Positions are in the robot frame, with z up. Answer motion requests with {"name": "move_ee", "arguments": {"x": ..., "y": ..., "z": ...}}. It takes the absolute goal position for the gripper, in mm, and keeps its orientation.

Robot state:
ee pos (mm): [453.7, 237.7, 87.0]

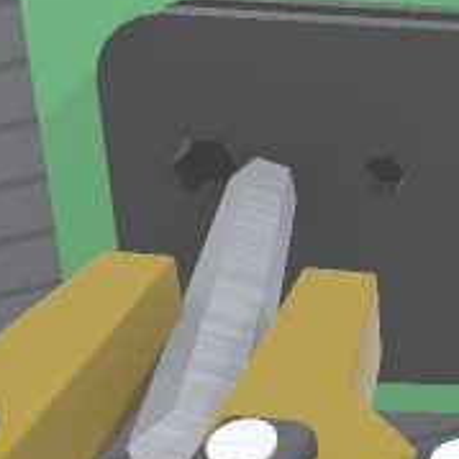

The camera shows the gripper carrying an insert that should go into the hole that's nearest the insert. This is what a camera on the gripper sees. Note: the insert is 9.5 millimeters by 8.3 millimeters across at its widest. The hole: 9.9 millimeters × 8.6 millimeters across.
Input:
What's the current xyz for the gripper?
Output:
[453.7, 237.7, 87.0]
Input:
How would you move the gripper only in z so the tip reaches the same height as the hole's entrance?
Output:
{"name": "move_ee", "arguments": {"x": 453.7, "y": 237.7, "z": 85.5}}
